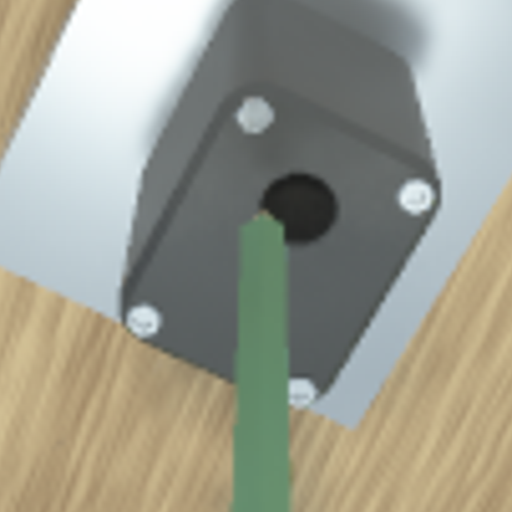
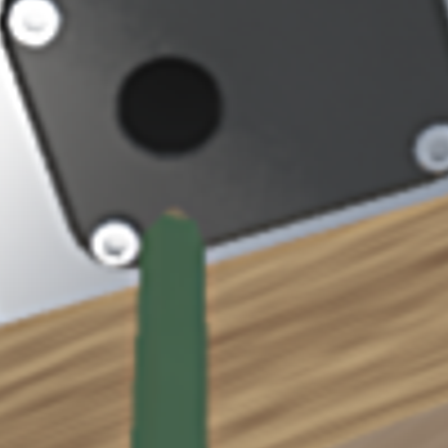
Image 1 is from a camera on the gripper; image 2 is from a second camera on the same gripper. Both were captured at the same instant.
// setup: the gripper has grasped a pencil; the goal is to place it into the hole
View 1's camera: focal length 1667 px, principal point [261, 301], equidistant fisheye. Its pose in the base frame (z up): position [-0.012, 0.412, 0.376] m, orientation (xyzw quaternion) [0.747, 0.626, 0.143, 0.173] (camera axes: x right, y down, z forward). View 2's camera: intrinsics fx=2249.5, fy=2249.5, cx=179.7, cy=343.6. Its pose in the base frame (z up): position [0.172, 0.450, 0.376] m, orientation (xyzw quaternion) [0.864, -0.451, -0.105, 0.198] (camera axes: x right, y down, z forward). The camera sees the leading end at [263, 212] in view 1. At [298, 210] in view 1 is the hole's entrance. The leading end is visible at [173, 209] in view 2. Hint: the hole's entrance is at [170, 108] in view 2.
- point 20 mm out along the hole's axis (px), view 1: [300, 261]
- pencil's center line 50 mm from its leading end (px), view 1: [262, 363]
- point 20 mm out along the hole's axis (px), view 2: [168, 170]
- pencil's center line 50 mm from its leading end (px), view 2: [170, 409]
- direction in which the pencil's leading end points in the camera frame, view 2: [0.00, -0.44, 0.90]
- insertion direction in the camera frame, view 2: [0.00, -0.44, 0.90]
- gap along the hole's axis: 12.9 mm
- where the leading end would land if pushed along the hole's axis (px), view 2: [174, 168]
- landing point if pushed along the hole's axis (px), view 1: [263, 181]
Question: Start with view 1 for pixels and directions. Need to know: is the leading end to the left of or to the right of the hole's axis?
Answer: left
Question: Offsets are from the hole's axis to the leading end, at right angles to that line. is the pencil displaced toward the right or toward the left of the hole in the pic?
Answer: toward the left
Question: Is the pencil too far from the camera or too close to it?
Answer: Too close to the camera, by 5.3 mm.
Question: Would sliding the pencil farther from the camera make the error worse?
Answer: No
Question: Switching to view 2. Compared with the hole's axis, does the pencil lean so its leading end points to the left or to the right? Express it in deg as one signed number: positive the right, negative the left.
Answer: 0.0
